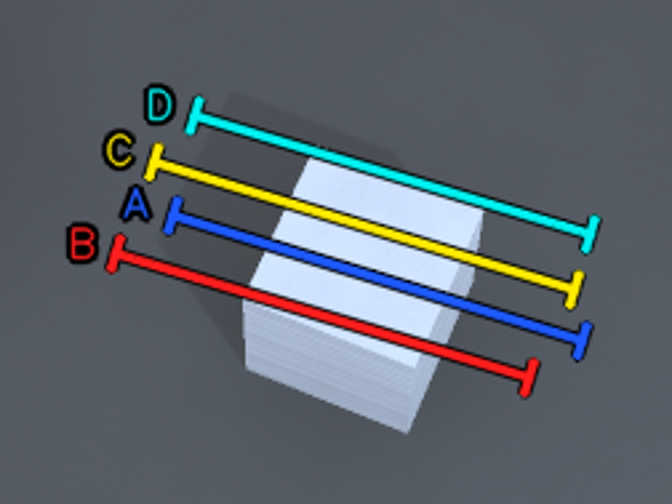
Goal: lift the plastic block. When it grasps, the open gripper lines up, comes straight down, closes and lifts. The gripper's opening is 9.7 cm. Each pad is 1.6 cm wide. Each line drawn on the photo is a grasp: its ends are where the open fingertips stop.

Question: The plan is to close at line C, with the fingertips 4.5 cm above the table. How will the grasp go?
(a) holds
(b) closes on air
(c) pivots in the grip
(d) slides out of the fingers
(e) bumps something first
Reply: b
